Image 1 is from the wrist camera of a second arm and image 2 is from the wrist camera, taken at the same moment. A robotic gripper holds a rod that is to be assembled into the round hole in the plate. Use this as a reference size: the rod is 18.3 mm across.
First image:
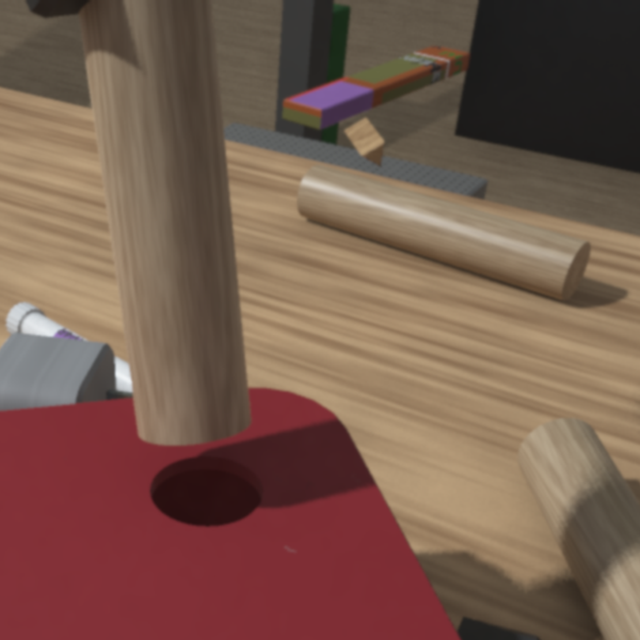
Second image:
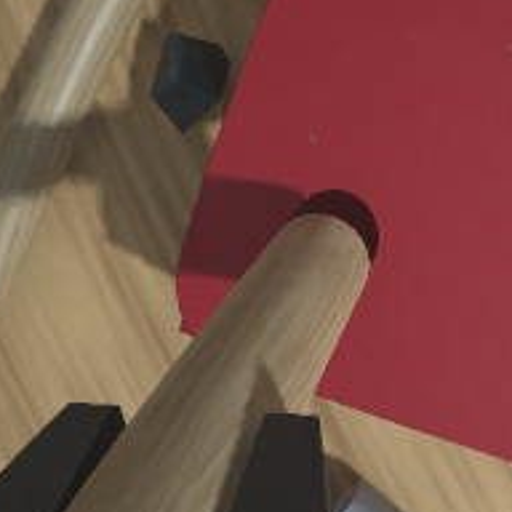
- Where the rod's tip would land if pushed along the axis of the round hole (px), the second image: [330, 260]
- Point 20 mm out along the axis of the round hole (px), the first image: [208, 386]
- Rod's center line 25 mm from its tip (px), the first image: [175, 268]

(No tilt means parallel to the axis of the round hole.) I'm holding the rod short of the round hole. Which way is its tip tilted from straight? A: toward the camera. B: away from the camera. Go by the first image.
A

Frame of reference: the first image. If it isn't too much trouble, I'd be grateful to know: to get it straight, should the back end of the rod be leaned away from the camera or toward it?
Toward
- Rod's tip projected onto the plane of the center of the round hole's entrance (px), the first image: [194, 476]
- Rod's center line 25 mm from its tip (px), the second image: [282, 320]

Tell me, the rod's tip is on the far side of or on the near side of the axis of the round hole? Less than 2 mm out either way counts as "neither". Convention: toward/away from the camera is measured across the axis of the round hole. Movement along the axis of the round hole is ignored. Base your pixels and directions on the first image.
Far side

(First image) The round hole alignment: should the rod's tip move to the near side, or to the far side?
Near side
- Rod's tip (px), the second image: [319, 262]
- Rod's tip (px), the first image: [194, 426]
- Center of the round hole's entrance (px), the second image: [330, 238]

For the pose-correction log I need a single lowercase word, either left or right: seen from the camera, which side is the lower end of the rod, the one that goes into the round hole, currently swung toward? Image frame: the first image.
right
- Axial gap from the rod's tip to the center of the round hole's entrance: 10.0 mm
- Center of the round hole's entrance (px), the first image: [206, 489]

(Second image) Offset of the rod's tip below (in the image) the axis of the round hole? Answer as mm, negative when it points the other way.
4.2

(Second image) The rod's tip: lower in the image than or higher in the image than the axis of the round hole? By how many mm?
4.2 mm lower
